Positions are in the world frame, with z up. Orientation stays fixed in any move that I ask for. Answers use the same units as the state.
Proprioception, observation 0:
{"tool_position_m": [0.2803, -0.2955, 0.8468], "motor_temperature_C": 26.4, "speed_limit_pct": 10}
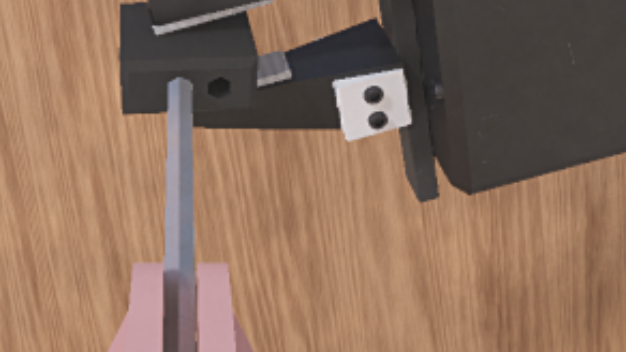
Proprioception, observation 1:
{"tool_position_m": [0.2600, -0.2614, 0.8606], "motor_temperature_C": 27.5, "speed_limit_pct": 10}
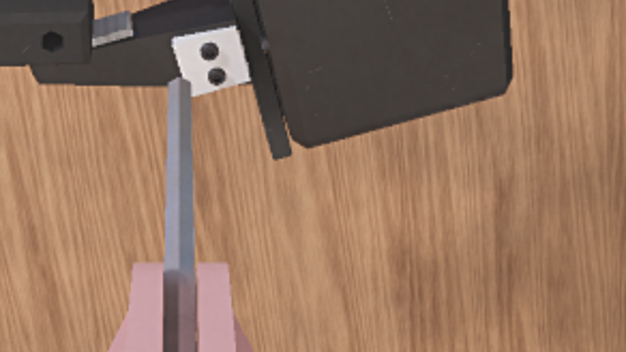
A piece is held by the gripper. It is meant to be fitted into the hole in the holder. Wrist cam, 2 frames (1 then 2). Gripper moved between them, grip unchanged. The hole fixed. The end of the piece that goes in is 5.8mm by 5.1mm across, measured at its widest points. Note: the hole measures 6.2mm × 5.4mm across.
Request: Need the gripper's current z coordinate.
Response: 0.8606
